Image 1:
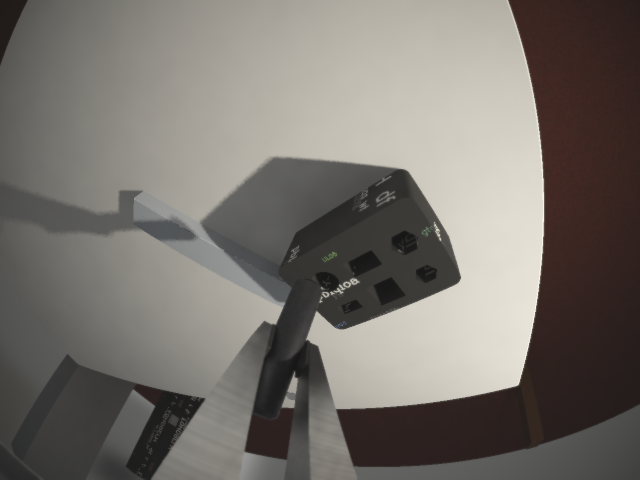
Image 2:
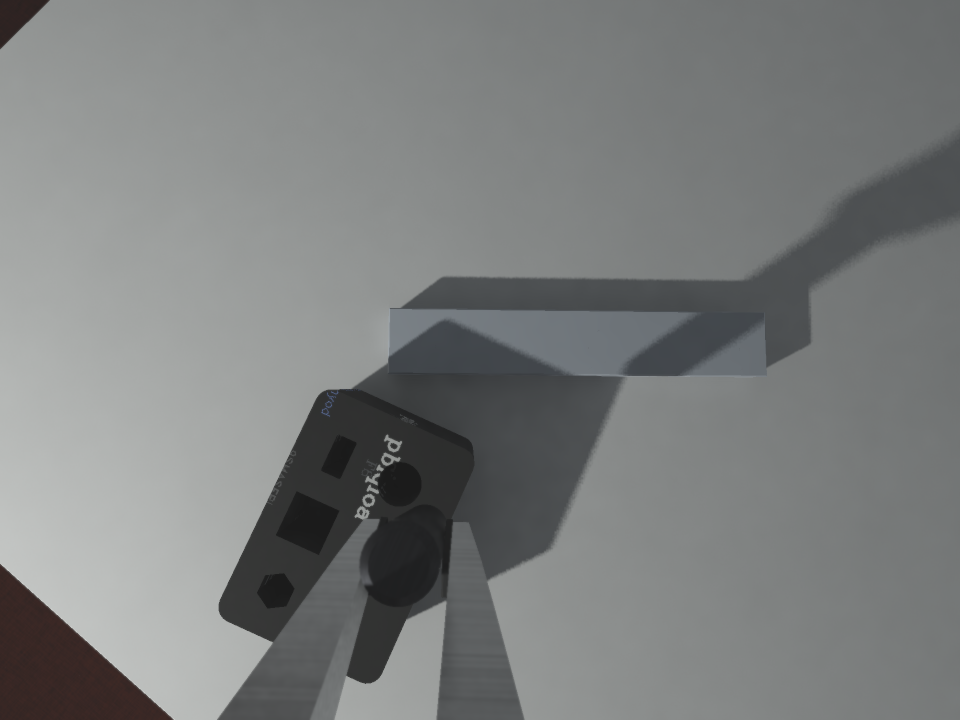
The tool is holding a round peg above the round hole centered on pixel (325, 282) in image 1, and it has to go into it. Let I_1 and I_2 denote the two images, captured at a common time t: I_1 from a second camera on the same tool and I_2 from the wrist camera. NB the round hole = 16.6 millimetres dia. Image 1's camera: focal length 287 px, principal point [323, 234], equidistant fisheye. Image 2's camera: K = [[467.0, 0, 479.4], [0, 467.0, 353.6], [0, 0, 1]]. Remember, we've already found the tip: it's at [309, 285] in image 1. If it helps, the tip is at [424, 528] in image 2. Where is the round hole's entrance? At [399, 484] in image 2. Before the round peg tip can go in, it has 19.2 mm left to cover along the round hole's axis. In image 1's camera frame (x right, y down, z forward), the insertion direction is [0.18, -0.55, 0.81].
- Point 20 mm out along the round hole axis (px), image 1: [319, 306]
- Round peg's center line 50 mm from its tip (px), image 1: [274, 374]
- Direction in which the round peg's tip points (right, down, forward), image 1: [0.27, -0.67, 0.69]
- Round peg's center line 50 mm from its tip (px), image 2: [409, 549]
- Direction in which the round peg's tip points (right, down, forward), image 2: [-0.04, 0.26, 0.96]
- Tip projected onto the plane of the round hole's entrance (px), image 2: [429, 513]
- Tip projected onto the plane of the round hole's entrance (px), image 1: [316, 262]

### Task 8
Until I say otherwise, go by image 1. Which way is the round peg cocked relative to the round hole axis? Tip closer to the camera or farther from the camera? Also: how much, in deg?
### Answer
Closer, 11°

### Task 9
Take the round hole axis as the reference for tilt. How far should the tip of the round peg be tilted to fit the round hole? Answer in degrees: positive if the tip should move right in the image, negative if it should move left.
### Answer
-4°

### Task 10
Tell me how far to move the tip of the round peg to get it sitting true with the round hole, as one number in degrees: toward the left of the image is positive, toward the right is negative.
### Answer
4°

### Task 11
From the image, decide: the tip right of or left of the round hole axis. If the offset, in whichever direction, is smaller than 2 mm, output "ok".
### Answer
Left

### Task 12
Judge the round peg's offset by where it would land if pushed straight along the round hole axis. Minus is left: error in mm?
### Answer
-8 mm

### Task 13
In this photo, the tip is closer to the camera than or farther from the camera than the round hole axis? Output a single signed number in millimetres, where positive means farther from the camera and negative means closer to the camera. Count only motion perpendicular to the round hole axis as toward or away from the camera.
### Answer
-13

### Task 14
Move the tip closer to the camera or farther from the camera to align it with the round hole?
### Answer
Farther
